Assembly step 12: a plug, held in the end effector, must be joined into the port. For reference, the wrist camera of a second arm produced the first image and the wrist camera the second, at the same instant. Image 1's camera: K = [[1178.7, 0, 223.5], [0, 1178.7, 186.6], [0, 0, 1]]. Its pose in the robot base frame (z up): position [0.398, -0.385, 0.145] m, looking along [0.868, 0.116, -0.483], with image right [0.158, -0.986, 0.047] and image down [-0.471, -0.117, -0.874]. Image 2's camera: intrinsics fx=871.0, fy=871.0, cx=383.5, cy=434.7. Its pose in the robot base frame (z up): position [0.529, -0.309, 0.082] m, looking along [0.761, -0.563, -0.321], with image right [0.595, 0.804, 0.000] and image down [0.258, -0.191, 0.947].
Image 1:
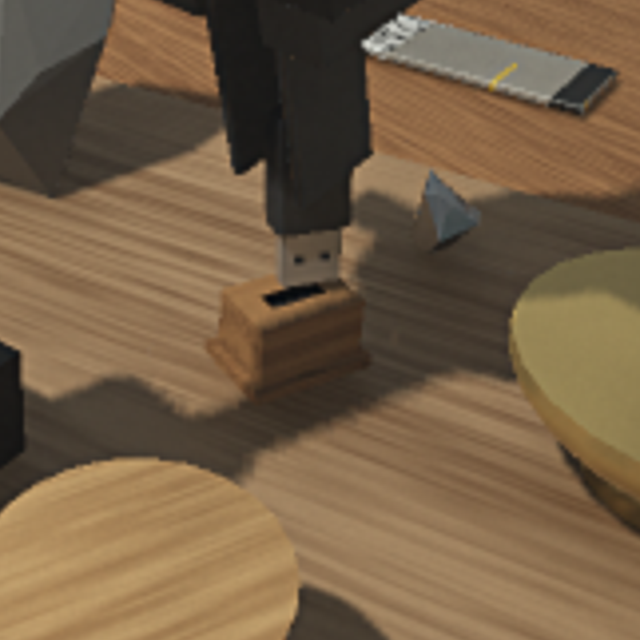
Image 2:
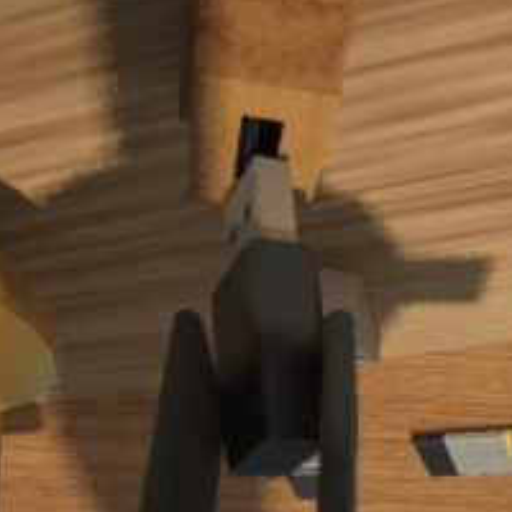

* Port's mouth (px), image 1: [293, 294]
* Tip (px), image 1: [308, 279]
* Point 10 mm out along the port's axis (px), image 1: [297, 251]
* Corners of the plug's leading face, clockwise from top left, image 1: [275, 278], [332, 269], [340, 279], [283, 289]
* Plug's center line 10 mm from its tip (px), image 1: [308, 233]
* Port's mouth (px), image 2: [257, 151]
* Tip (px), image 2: [254, 185]
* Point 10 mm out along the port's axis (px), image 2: [253, 223]
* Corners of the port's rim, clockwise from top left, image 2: [241, 114], [284, 121], [271, 184], [232, 178]
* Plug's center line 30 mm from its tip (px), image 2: [273, 413]
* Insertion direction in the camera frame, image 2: [0.00, -0.95, 0.32]
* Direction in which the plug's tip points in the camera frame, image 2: [-0.12, -0.94, 0.31]
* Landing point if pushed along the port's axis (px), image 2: [255, 168]
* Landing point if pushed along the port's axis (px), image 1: [307, 289]
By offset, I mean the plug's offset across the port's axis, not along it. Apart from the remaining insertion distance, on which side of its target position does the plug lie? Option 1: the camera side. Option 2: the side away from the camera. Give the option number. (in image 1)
2
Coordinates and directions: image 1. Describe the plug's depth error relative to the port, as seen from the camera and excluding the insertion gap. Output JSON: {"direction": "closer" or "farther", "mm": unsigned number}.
{"direction": "farther", "mm": 2.2}
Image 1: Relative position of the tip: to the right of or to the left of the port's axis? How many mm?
Right, 2.7 mm
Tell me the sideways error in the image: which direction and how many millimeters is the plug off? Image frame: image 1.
Right, 2.7 mm
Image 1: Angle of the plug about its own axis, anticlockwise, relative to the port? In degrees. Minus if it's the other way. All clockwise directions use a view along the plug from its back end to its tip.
-14.5
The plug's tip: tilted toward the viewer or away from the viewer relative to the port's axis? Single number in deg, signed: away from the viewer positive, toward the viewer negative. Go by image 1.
-4.8
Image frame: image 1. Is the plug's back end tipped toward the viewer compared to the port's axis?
No
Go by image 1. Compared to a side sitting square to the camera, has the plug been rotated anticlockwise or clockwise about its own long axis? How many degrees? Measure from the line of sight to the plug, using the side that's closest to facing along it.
Hard to tell from this view: somewhere between 9.0° anticlockwise and 36.0° anticlockwise. I'd look again from closer, or from another side.
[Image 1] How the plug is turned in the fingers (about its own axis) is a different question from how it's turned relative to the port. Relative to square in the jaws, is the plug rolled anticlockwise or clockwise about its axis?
Clockwise
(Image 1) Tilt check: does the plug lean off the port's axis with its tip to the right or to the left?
Right
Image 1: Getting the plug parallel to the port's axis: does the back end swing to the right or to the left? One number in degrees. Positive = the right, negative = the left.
4.7
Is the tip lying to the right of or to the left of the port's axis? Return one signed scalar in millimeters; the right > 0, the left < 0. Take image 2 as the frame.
-0.1
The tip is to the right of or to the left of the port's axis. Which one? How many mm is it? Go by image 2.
Left, 0.1 mm
